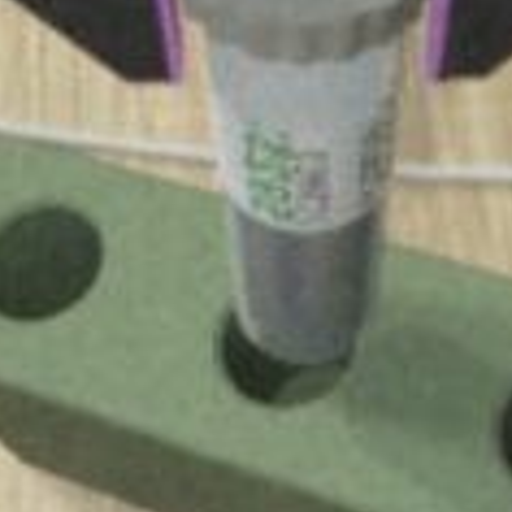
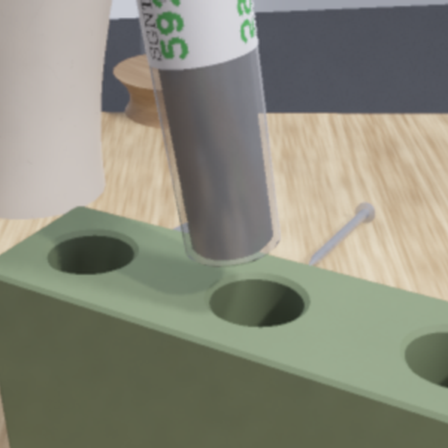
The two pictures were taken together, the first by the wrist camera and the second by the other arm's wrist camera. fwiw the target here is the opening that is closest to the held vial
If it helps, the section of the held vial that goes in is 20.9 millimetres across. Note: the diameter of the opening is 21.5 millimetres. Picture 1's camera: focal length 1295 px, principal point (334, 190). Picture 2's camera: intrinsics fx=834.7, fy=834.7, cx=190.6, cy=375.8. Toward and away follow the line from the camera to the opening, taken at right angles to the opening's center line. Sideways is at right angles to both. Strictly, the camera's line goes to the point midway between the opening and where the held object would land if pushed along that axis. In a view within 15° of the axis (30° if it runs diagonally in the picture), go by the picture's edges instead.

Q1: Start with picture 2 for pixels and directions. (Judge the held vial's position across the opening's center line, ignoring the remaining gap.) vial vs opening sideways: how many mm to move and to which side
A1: 6 mm, right
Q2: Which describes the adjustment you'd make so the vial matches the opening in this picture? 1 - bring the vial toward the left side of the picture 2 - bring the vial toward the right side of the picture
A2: 2
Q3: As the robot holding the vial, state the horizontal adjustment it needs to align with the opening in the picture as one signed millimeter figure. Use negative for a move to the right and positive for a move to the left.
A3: -6 mm
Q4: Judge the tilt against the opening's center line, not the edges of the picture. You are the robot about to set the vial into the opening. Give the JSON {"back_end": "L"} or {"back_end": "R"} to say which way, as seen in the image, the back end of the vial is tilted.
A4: {"back_end": "L"}
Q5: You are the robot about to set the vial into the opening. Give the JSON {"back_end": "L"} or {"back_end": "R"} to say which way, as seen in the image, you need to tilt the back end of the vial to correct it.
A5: {"back_end": "R"}
